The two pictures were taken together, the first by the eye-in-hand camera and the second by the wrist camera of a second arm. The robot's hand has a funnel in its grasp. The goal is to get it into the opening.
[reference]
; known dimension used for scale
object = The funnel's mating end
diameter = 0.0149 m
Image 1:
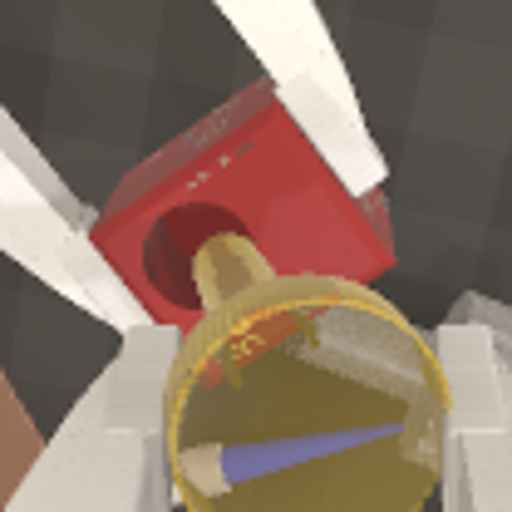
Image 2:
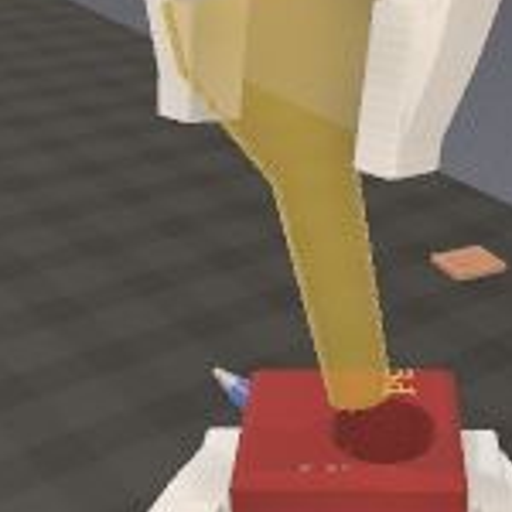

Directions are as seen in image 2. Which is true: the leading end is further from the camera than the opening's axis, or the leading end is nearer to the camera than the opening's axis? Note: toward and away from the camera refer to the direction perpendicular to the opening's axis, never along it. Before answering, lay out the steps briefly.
Image 2: leading end at [360, 394], opening at [383, 429]
Image 1: leading end at [227, 266], opening at [199, 257]
Let g be the gap along the axis, d the offset away from image 2's camera, and s the offset to the right in image 2
s ≈ -4.4 mm
In image 2 it looks 6.5 mm out along the axis: 0.79 g + 0.61 d + 0.01 s = 6.5
In image 1 it looks 5.1 mm across the axis (right is positive): 0.81 d - 0.59 s = 5.1
Solving: g = 5.9 mm, d = 3.1 mm
Answer: Further
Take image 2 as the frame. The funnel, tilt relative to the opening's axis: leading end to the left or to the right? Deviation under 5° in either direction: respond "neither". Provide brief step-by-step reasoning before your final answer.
Leading end at [360, 394]
50 mm back along its center line: [306, 135]
If it were straight, that would be at [360, 142]
The difference has a component of 55.3 px to the left
At about 6.08 px/mm, that's 55.3 / 6.08 = 9.1 mm
Its back end leans asin(9.1 / 50) = 10° that way, so its leading end points to the right
Answer: Right
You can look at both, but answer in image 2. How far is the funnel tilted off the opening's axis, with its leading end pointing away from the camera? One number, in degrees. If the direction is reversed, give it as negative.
-7
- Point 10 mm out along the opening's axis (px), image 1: [194, 273]
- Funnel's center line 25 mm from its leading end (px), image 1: [250, 310]
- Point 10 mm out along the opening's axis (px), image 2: [384, 386]
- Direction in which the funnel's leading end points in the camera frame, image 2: [0.18, 0.89, 0.43]
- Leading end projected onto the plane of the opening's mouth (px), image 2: [360, 419]
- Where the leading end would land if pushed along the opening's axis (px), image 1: [229, 256]
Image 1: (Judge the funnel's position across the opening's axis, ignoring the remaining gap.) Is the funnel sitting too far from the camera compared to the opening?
No
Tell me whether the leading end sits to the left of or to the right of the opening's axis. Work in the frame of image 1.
Right
